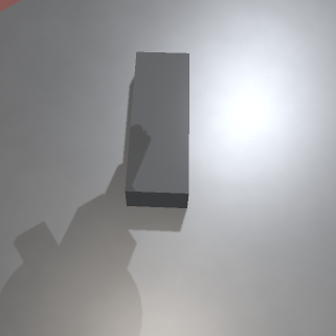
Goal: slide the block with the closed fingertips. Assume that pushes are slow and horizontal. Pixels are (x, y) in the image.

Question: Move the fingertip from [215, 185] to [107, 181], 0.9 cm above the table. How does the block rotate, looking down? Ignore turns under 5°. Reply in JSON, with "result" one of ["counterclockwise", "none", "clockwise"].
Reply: {"result": "clockwise"}

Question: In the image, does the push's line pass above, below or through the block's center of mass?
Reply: Below it
